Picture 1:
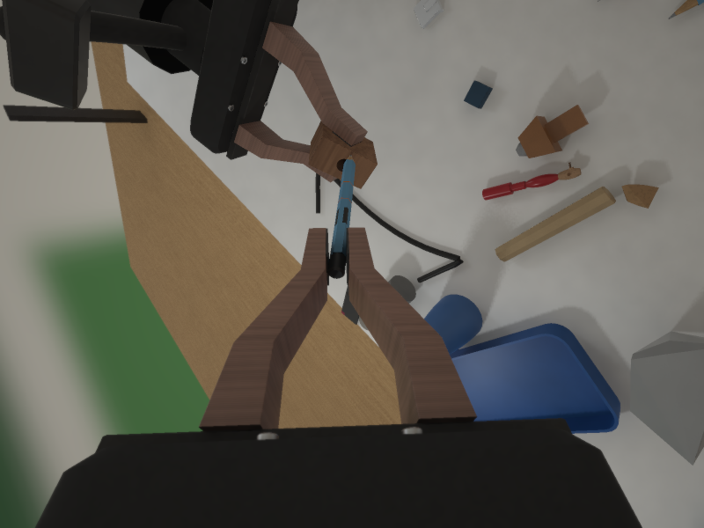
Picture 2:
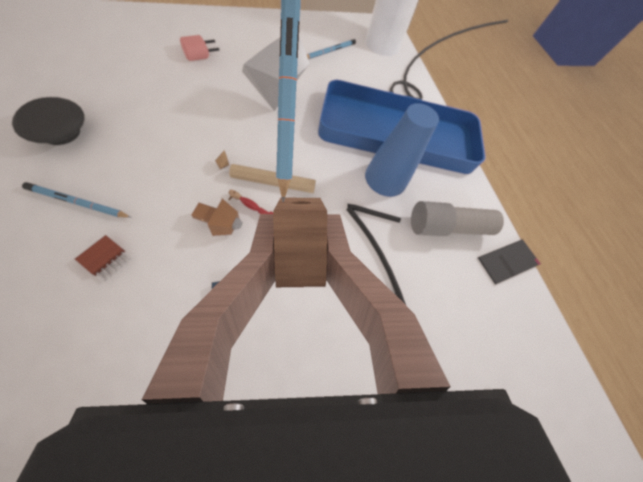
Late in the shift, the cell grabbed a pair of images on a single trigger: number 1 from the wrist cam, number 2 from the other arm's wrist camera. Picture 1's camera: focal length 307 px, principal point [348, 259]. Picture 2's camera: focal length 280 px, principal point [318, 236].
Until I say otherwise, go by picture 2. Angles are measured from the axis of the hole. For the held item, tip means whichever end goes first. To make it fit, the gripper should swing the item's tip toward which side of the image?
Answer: Right
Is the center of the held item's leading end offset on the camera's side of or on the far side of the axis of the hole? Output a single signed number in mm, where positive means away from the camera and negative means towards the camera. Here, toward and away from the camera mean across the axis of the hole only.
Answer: 0.9
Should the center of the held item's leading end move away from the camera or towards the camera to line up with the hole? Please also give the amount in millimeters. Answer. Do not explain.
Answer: 0.9 mm towards
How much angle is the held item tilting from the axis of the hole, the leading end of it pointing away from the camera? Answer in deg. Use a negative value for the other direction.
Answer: 5
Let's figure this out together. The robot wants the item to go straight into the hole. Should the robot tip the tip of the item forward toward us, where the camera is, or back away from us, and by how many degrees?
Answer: Forward toward us, 5 degrees.
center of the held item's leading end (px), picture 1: [350, 155]
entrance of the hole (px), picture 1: [343, 165]
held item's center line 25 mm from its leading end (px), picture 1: [348, 174]
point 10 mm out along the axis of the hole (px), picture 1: [344, 172]
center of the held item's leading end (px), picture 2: [283, 202]
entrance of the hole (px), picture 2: [301, 202]
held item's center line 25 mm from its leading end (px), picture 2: [285, 150]
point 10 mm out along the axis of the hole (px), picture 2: [301, 182]
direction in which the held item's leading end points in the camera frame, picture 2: [-0.08, 0.94, 0.34]
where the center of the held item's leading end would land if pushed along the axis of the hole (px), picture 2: [283, 202]
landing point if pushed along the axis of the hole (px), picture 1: [350, 155]
